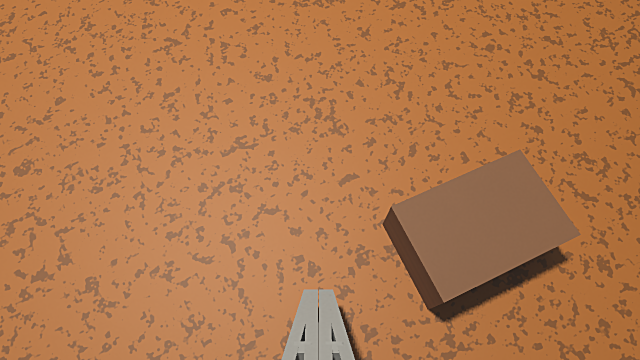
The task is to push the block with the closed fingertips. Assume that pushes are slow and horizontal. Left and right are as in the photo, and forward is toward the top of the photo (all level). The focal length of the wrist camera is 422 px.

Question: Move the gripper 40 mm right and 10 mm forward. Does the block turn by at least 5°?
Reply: Yes.

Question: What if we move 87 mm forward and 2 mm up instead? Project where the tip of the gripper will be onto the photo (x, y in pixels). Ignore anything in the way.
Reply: [320, 47]

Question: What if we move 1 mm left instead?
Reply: [314, 302]

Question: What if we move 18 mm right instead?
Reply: [382, 302]

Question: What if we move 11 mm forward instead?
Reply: [318, 263]
